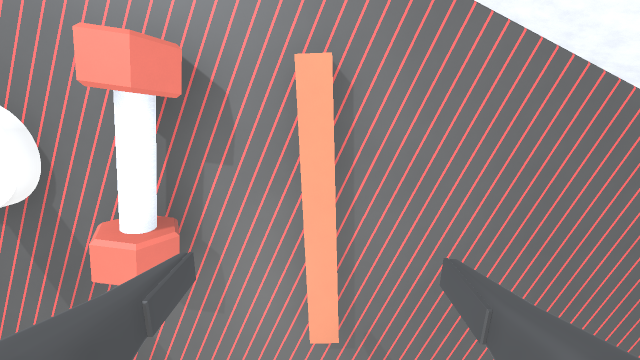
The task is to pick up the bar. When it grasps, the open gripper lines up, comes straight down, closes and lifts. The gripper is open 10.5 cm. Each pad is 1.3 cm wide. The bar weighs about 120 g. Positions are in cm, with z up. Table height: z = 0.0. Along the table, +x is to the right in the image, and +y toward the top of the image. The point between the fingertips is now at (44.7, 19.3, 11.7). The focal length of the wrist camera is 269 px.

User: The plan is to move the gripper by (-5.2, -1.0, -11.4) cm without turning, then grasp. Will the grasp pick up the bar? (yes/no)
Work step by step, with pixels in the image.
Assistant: Open fingertips: (197, 203) and (320, 205)
Their height above the table: 0.3 cm
Way in: a finger hits the bar at (322, 205).
Answer: no
